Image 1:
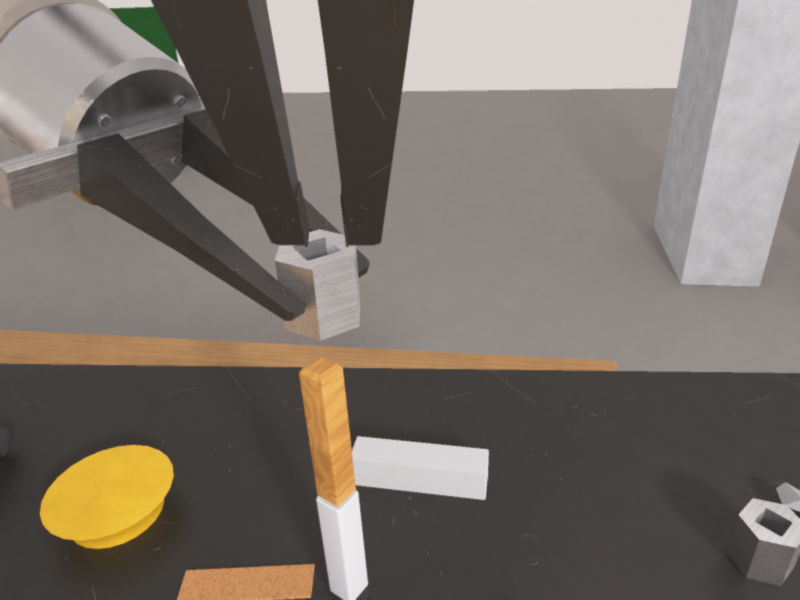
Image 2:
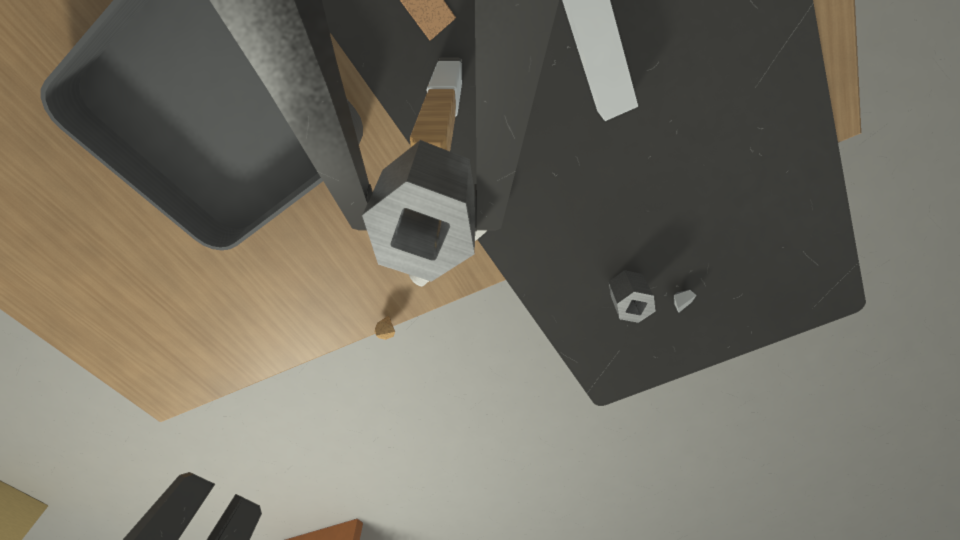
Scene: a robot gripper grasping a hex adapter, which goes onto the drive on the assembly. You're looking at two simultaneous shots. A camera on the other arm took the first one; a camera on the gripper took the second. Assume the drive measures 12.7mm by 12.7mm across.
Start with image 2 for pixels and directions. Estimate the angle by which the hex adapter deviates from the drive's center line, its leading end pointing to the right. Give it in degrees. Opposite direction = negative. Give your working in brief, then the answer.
Leading end at [430, 187]
20 mm back along its center line: [423, 218]
If it were straight, that would be at [424, 216]
The difference has a component of 0.3 px to the left
At about 3.61 px/mm, that's 0.3 / 3.61 = 0.1 mm
Its rear end leans asin(0.1 / 20) = 0° that way
Final answer: 0

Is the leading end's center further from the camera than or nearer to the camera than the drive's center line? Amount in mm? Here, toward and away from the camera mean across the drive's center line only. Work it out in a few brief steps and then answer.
Image 2: leading end at [430, 187], drive at [428, 154]
Image 1: leading end at [323, 317], drive at [320, 365]
Let g be the gap along the axis, d the offset away from image 2's camera, and s the offset to the right in image 2
s ≈ 3.1 mm
In image 2 it looks 9.4 mm out along the axis: 0.36 g + 0.93 d - 0.02 s = 9.4
In image 1 it looks 17.8 mm out along the axis: 0.82 g - 0.51 d + 0.27 s = 17.8
Solving: g = 21.8 mm, d = 1.7 mm
Final answer: Further, 1.7 mm

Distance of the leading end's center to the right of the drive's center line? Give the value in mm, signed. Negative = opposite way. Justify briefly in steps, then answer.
Leading end at [430, 187], drive at [428, 154]
Gap along the axis ≈ 21.8 mm
Pushed straight on, it lands at [436, 161]
Its miss has a component of 9.0 px to the right
Scale that way ≈ 2.87 px/mm
Offset = 9.0 / 2.87 = 3.1 mm
Final answer: 3.1

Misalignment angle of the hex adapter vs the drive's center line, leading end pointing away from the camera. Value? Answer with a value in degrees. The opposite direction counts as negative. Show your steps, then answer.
If it were straight, the hex adapter would be seen about 25° from end-on
It's seen about 27° from end-on
Its rear end leans 27 - 25 = 2° further from the camera, so its leading end points nearer to the camera
Final answer: -2

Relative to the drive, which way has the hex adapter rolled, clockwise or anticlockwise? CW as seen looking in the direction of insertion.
Clockwise
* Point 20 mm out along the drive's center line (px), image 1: [314, 322]
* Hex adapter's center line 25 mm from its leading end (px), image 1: [317, 258]
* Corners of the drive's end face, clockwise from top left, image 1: [301, 368], [319, 355], [339, 363], [321, 376]
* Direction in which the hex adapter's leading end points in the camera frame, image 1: [0.02, 0.85, 0.53]
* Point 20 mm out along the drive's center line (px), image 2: [422, 177]
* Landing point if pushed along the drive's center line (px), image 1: [329, 364]

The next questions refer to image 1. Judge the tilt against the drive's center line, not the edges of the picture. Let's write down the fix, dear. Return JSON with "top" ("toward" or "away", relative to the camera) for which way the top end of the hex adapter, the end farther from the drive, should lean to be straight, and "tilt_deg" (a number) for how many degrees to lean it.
{"top": "away", "tilt_deg": 2}

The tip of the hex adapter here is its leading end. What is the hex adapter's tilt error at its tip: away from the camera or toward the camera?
The tip is off by 2° away from the camera.
